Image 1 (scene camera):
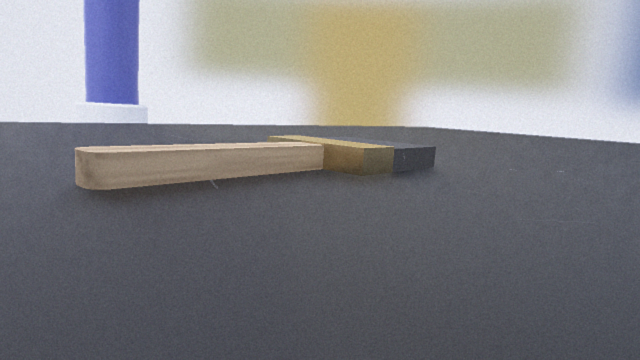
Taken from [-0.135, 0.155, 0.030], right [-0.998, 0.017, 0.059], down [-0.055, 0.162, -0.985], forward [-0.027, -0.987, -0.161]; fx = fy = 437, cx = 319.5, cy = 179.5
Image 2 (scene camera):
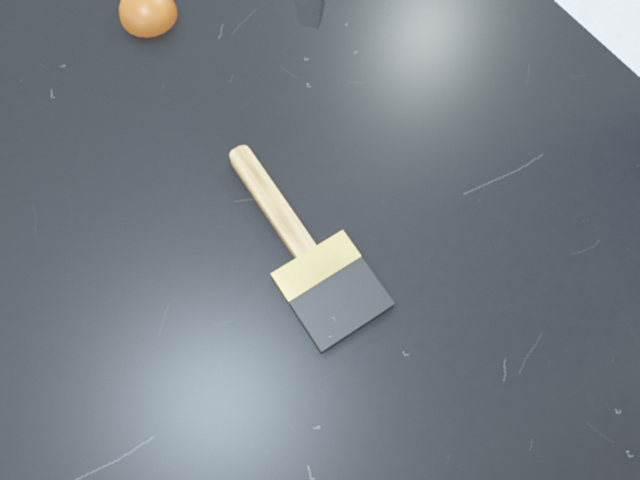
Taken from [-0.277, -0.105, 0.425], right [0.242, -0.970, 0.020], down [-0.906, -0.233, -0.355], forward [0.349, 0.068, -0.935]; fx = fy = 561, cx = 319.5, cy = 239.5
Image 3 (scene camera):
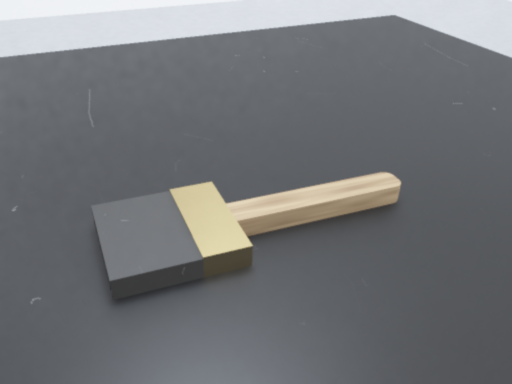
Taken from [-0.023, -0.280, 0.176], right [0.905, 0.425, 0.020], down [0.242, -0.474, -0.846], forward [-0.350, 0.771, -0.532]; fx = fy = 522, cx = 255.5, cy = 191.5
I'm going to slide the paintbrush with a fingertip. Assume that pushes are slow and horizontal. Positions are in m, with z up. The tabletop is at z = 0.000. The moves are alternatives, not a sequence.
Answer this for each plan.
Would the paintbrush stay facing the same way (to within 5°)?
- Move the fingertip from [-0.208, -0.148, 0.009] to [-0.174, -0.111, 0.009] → Yes.
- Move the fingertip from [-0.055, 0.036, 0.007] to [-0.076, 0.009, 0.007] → Yes.
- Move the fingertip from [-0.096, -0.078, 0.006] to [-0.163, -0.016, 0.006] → No.
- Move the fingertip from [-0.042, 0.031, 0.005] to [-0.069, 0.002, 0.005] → Yes.
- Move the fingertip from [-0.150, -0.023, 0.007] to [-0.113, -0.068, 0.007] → No.
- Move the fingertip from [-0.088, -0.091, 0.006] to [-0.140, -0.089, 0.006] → No.
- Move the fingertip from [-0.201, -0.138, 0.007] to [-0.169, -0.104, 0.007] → Yes.
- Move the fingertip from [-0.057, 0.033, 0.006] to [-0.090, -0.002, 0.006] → Yes.
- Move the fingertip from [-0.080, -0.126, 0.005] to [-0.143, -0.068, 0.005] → Yes.
